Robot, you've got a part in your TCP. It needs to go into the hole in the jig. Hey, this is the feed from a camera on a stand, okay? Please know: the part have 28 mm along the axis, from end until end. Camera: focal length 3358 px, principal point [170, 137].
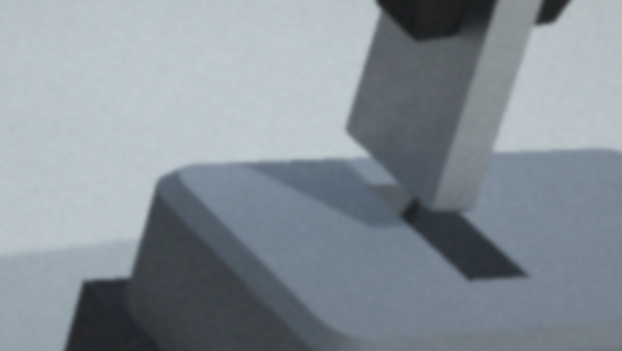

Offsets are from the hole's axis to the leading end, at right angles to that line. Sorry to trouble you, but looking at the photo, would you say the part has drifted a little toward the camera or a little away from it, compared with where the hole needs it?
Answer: away

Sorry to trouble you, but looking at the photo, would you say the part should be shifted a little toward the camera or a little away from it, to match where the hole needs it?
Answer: toward

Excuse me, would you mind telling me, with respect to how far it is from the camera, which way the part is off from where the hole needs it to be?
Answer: Too far from the camera

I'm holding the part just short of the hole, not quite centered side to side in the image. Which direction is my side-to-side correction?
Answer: Rightward.

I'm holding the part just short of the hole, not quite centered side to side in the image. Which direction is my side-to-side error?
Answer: Leftward.
